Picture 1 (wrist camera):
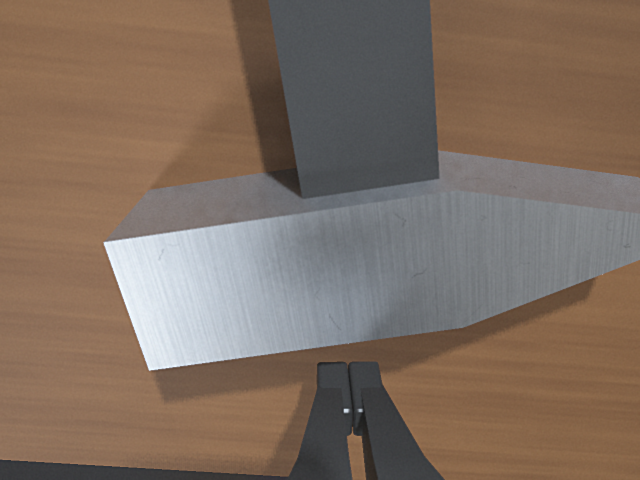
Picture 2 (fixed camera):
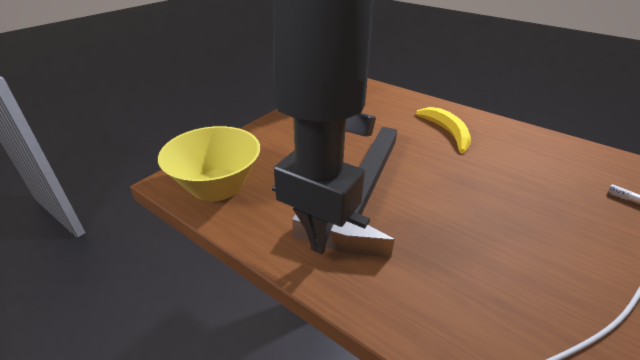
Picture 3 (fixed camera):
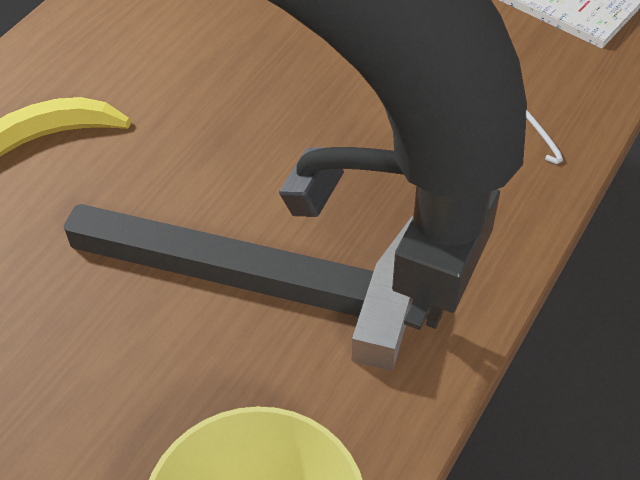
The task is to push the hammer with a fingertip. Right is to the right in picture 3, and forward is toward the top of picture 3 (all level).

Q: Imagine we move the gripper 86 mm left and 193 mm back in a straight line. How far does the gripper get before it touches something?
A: About 129 mm
